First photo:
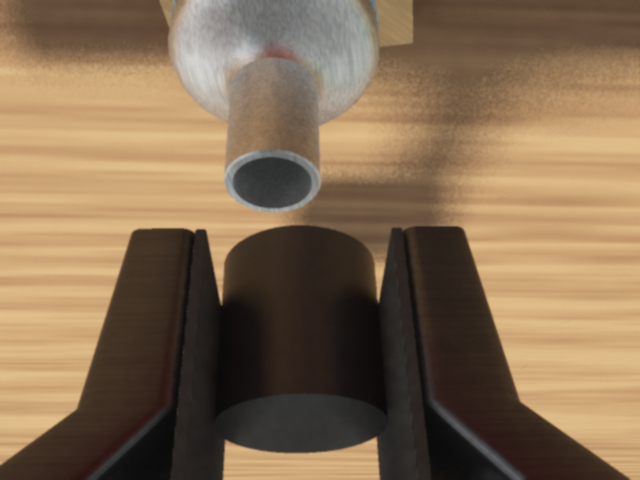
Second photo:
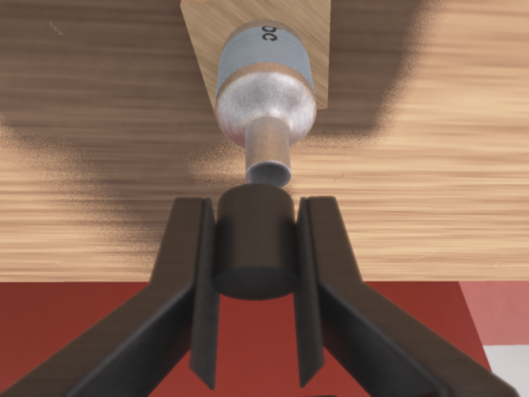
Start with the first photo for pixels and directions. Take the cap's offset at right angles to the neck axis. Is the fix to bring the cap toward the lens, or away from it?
Toward the lens, 2 mm.

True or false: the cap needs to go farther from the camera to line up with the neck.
False

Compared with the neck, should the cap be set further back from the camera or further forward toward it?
Further forward

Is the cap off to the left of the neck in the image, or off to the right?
It's off to the right.

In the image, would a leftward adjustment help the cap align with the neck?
Yes
